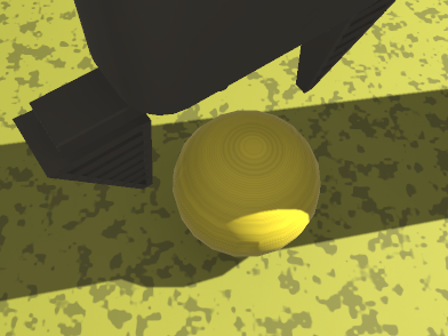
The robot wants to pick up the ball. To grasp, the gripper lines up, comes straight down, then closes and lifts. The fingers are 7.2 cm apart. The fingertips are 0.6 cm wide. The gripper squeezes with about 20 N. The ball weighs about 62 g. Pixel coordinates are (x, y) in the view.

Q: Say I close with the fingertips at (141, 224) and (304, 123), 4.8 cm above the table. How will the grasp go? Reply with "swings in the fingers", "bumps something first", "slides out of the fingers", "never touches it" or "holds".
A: slides out of the fingers
